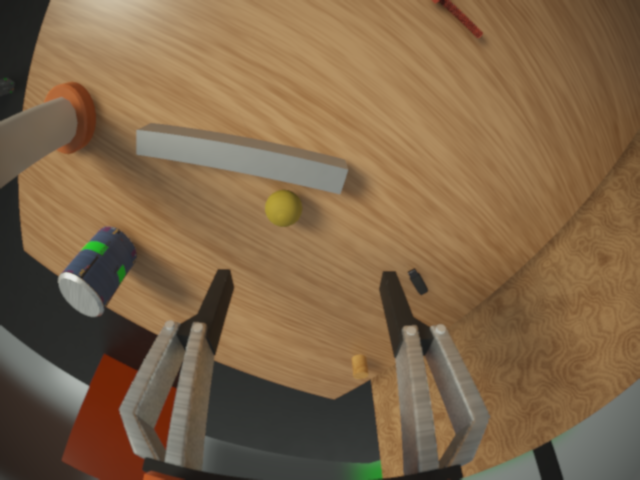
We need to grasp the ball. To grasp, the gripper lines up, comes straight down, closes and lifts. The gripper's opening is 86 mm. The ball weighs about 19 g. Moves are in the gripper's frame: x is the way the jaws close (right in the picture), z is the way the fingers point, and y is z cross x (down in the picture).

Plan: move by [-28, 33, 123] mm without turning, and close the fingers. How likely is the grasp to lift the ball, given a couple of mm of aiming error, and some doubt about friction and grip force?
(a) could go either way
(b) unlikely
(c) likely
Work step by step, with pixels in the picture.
Open fingertips: [240, 218] and [325, 219]
Their height above the table: 42 mm
Way in: clear.
Between the pads: nothing. They close 2 mm short of it.
Answer: b

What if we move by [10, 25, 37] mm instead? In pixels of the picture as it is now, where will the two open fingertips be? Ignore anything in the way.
[262, 270] and [379, 271]

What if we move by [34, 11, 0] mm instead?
[290, 293] and [429, 291]
